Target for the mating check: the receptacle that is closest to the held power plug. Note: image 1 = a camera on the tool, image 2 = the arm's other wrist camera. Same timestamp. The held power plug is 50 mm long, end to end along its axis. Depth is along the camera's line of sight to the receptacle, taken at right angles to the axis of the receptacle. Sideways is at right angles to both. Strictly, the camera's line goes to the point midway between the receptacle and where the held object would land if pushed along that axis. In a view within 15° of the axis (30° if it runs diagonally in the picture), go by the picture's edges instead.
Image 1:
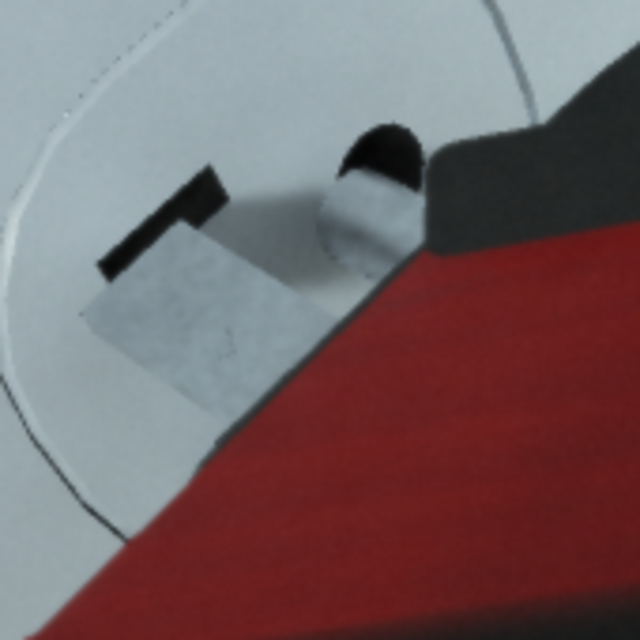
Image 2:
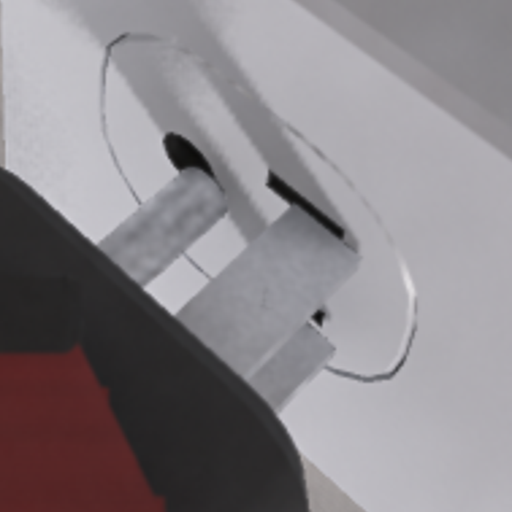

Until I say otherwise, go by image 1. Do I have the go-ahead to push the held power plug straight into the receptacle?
Not yet. Swing the held power plug's back end 4° towards the camera, pivoting on its leading end. Shift the held power plug 2.3 mm up in the image and 1.3 mm away from the camera. Then push it straight in.
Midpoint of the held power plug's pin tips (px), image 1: [263, 289]
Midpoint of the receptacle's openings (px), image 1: [297, 255]
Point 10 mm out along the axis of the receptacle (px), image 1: [428, 331]
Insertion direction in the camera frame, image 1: [-0.69, -0.45, 0.56]
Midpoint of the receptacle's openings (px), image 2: [244, 208]
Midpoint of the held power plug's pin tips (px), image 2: [265, 236]
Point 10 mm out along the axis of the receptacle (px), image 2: [159, 290]
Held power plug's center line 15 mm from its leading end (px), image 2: [133, 358]
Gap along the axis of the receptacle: 0.6 mm
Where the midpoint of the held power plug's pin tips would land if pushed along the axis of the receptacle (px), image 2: [270, 231]
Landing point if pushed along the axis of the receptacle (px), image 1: [256, 285]
